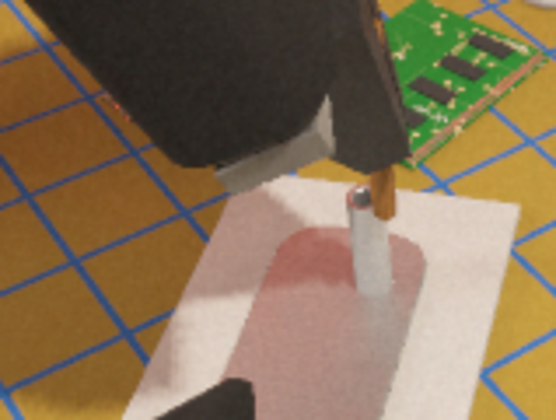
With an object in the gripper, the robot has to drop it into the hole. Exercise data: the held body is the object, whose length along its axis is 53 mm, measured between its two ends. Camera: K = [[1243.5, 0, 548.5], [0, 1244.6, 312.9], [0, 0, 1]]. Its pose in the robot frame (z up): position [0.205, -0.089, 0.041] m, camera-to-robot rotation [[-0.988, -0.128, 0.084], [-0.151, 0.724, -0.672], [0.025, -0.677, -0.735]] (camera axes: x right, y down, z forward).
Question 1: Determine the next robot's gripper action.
Tilt the object's top 3 deg further from the camera, pivoting on its leading end. Move the object 4.2 mm to the left and 12.1 mm further from the camera. Then guide it straight in.
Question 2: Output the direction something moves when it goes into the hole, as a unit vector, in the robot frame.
[0.00, 0.00, -1.00]
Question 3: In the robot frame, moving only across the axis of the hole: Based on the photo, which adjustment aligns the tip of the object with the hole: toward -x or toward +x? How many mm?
7.8 mm +x
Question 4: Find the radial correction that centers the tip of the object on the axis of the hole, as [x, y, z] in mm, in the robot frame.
[7.8, -10.2, 0.0]
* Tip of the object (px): (386, 221)
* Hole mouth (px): (364, 196)
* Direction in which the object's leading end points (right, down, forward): [-0.03, 0.64, 0.77]
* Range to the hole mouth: 29.2 cm
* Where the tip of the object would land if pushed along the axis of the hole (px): (387, 231)
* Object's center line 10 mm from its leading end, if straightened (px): (382, 187)
